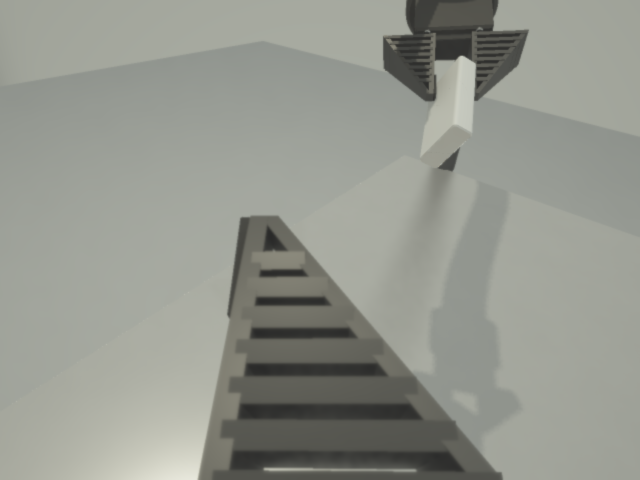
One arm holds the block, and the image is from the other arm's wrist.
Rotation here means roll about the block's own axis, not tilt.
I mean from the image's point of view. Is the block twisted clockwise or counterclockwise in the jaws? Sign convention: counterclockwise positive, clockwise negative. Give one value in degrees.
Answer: -31

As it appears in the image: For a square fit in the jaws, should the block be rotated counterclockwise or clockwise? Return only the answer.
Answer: counterclockwise

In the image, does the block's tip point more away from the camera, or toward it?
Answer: toward
